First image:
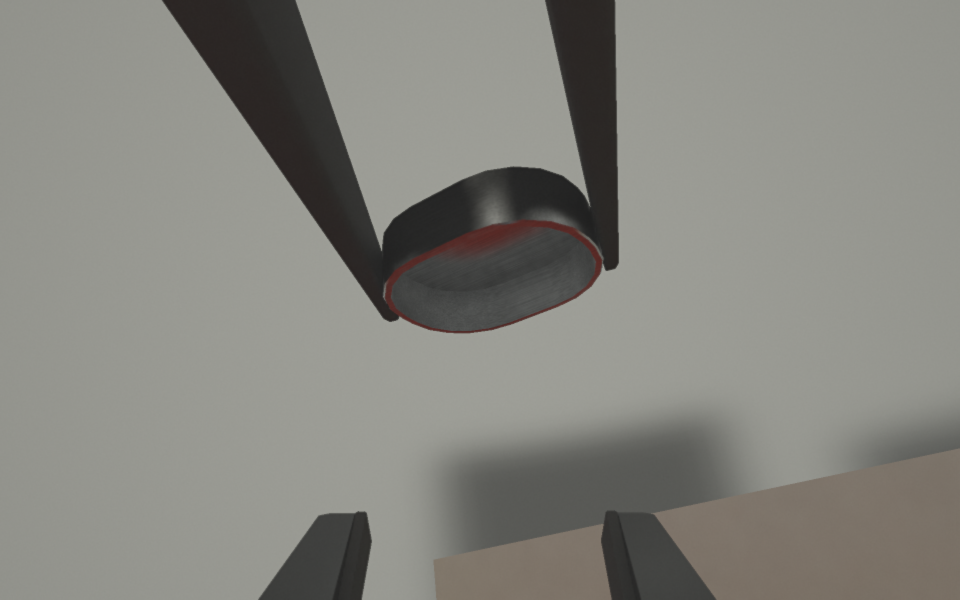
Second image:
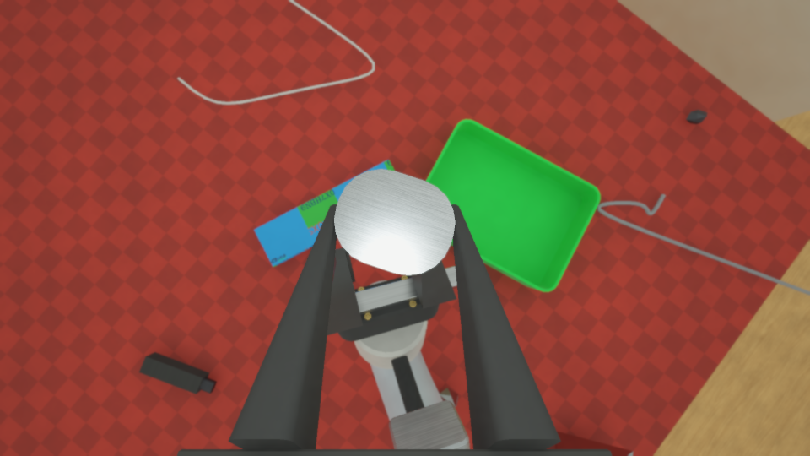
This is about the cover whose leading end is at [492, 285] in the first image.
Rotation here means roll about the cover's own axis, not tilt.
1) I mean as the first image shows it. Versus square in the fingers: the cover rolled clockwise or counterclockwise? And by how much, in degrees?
18 degrees counterclockwise

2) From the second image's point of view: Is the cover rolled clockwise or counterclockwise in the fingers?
Clockwise

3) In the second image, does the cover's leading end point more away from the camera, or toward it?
Away

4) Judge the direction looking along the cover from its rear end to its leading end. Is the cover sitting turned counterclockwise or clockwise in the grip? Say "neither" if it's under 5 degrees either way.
Clockwise
